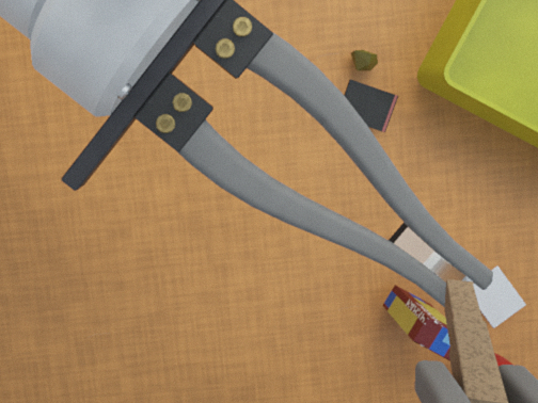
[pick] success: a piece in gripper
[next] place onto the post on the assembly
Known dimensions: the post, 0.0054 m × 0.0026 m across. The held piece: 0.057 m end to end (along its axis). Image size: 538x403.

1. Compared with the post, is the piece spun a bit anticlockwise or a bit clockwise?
anticlockwise

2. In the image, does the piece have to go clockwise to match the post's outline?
Yes.

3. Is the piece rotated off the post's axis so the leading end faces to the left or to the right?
right

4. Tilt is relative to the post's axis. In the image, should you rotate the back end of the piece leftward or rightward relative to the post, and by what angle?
Rightward, 10°

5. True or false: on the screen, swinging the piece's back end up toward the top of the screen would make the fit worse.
False

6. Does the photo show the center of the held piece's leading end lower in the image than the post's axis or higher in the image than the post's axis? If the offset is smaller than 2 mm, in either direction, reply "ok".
ok
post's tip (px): [464, 285]
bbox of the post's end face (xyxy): [457, 279, 470, 292]
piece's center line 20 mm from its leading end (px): [465, 331]
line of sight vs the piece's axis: 25°
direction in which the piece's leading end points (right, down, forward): [0.28, -0.23, 0.93]
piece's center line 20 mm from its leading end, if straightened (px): [481, 316]
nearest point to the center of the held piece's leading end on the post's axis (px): [476, 295]
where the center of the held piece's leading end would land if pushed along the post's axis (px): [447, 286]
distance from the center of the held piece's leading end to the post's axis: 5 mm
